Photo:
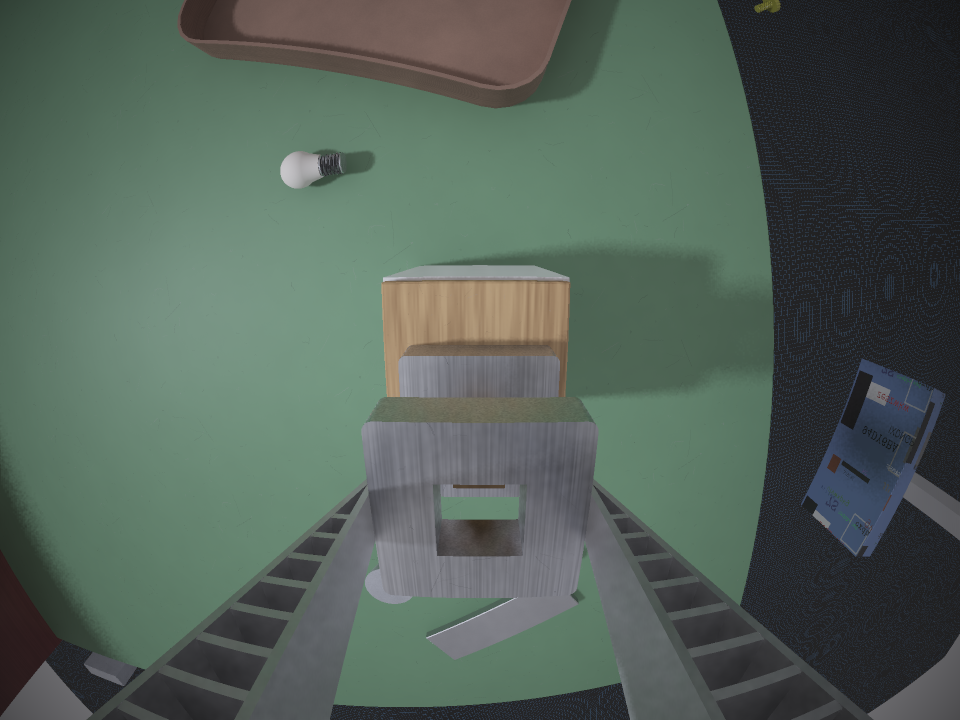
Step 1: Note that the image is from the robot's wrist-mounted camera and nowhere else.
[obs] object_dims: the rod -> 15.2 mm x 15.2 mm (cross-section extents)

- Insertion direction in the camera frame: [0.00, -0.25, 0.97]

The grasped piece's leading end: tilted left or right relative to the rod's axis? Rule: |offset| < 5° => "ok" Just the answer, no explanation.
ok

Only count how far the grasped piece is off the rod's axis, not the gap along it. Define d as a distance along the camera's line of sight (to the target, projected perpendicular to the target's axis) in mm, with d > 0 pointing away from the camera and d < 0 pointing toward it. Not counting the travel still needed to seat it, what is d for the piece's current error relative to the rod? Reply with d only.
2

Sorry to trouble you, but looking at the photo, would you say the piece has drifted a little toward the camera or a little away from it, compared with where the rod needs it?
away
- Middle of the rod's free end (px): (478, 466)
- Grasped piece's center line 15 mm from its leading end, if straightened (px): (480, 518)
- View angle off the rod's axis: 28°
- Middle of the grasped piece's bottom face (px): (480, 487)
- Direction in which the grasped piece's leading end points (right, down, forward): [0.00, -0.25, 0.97]
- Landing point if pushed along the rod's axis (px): (480, 473)
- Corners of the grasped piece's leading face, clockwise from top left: (376, 396), (583, 396), (566, 557), (393, 557)
